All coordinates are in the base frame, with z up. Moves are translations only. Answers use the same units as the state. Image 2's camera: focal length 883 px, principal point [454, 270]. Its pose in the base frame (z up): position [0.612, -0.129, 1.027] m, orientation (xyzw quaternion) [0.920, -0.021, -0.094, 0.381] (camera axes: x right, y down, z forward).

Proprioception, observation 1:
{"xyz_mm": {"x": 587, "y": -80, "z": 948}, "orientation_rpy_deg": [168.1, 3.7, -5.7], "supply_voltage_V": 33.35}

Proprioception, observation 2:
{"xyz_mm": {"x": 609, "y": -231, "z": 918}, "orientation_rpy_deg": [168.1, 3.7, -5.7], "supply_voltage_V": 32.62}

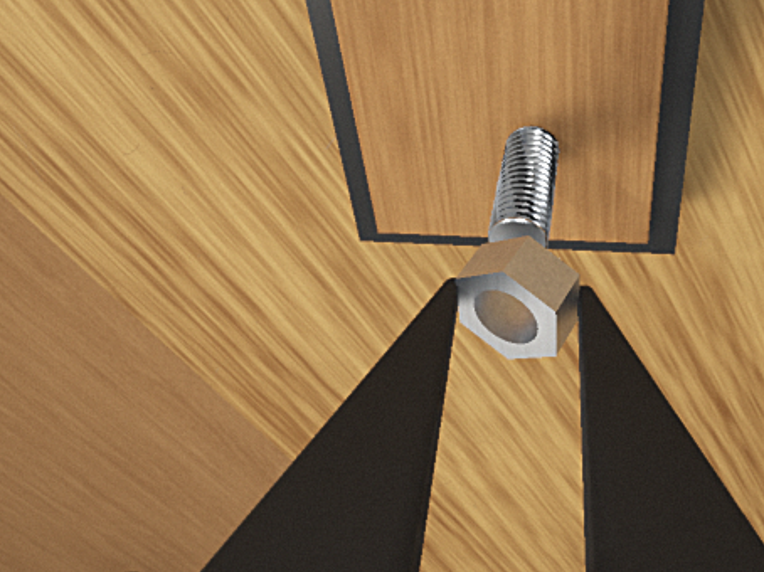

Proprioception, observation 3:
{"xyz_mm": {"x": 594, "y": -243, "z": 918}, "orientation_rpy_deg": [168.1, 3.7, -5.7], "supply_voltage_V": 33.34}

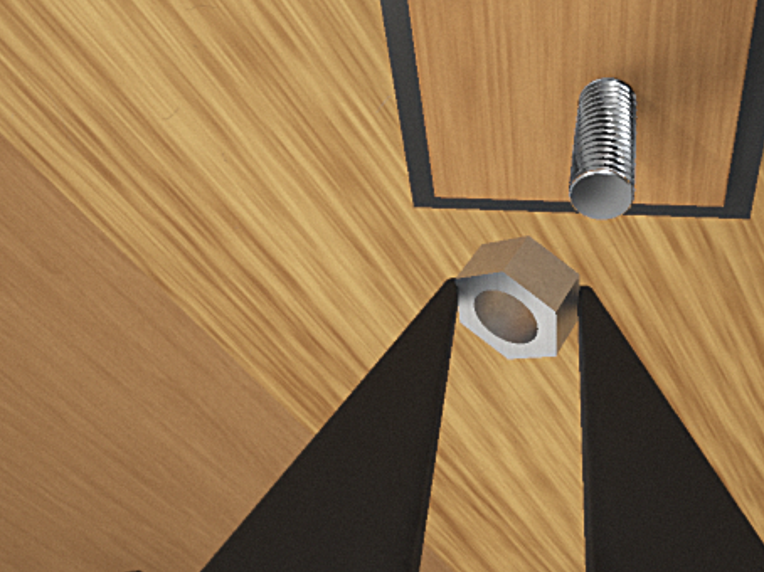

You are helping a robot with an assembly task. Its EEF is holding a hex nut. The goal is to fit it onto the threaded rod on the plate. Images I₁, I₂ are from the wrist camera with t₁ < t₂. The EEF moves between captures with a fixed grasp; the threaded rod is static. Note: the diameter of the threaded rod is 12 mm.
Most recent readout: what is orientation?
[168.1, 3.7, -5.7]

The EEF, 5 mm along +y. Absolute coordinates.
{"x": 594, "y": -238, "z": 918}
